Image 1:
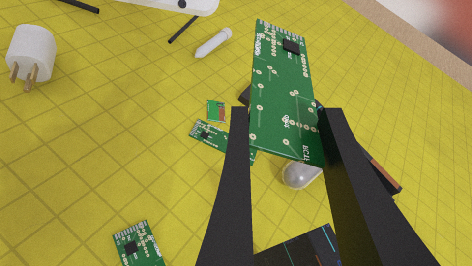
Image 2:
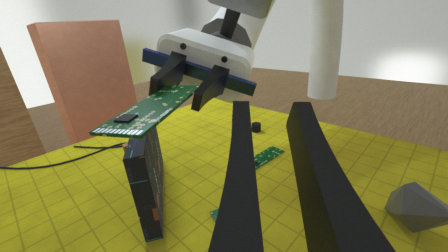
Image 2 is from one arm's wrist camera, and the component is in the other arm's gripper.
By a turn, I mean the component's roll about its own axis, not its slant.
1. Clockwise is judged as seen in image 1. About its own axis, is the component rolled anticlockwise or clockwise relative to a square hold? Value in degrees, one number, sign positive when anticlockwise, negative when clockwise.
-20

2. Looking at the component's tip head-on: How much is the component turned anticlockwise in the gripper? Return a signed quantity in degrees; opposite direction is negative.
20

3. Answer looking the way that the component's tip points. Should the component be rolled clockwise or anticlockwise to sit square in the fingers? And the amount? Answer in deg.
20 degrees anticlockwise

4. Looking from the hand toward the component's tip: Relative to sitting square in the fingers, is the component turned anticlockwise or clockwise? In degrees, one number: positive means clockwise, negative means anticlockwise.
20
